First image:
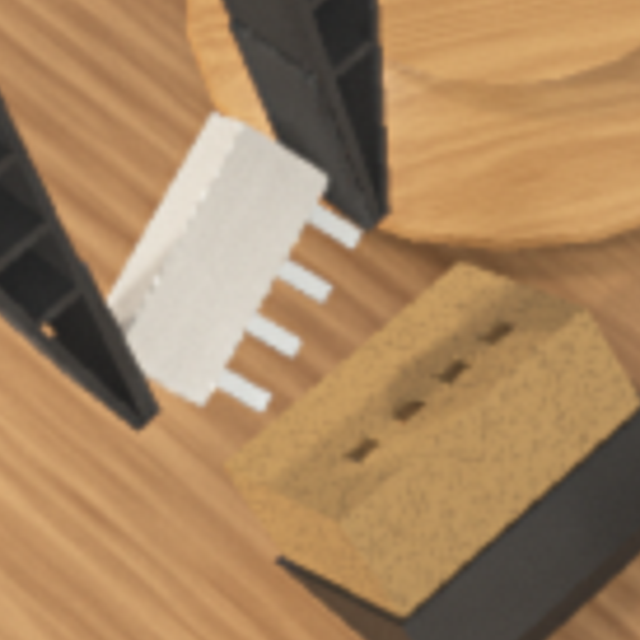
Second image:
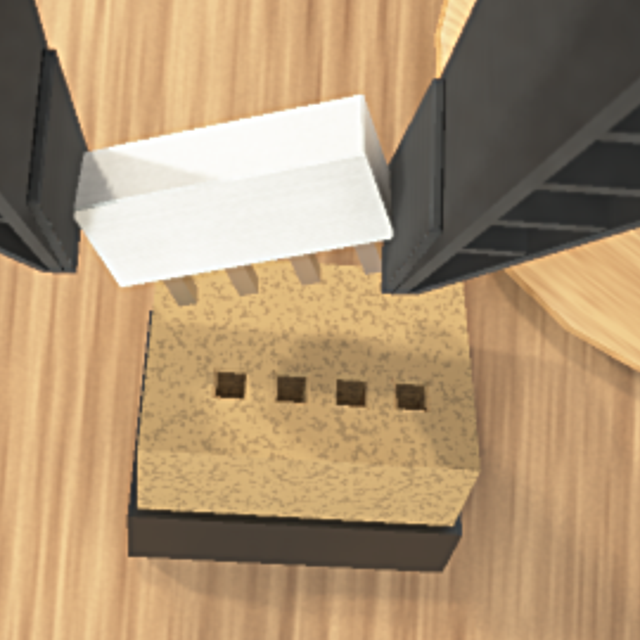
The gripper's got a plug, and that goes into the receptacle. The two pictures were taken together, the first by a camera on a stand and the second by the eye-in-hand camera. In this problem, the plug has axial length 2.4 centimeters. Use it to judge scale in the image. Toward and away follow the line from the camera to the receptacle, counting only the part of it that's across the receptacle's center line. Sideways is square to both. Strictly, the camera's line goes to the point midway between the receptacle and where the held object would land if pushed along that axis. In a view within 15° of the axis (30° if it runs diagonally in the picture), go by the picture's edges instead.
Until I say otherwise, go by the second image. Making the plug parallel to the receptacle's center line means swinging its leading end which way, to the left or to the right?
left
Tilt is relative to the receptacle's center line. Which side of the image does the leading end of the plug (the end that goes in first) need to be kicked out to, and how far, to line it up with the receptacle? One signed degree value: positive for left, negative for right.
22.8°
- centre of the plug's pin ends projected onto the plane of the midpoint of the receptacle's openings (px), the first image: (370, 415)
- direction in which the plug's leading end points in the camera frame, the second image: [0.28, 0.61, 0.74]
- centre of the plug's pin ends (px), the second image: (280, 281)
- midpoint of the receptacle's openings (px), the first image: (430, 388)
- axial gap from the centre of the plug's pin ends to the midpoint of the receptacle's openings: 17 mm
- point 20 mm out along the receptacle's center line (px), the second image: (343, 302)
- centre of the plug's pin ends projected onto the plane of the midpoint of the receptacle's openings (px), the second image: (268, 354)
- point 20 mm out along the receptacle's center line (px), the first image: (355, 271)
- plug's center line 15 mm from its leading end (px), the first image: (216, 265)
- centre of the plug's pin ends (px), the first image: (307, 320)
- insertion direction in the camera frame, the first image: [0.39, 0.71, 0.58]
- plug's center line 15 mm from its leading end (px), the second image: (240, 203)
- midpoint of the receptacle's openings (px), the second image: (322, 389)
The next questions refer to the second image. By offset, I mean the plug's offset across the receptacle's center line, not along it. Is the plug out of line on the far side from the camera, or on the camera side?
On the far side from the camera, 4 mm.
